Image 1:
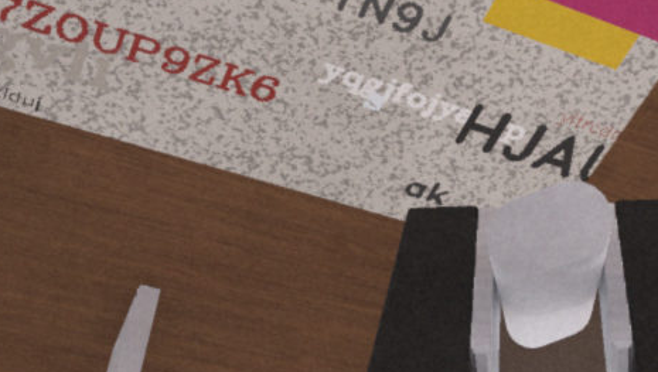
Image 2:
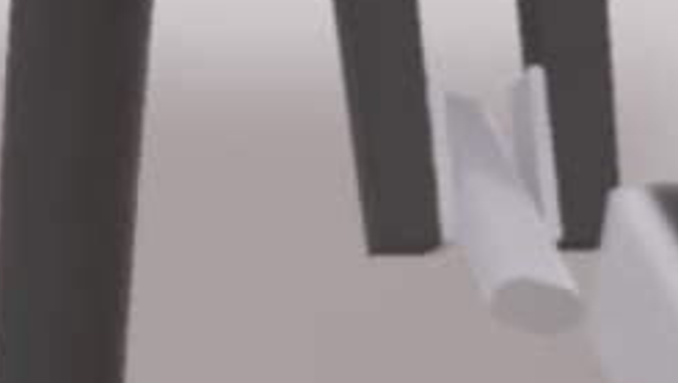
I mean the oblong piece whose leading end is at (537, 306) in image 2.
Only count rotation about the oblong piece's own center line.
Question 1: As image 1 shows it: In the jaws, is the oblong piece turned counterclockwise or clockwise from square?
Counterclockwise
